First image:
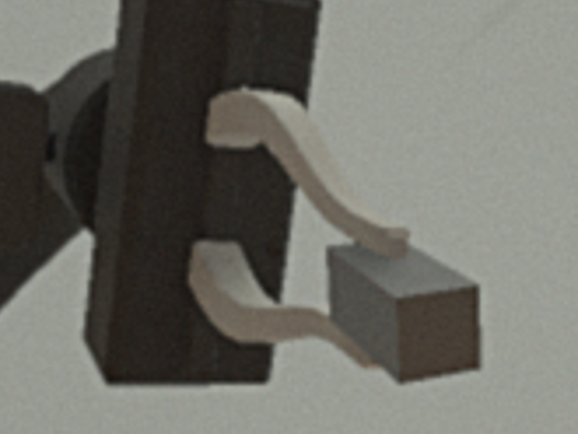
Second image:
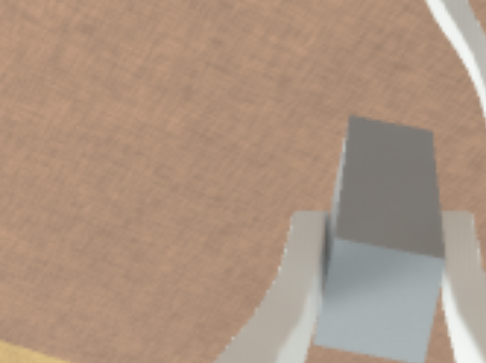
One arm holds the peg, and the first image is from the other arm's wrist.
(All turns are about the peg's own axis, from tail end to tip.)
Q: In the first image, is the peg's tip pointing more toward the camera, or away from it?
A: Toward
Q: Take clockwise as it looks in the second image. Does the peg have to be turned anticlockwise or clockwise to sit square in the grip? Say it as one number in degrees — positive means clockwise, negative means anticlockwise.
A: -11
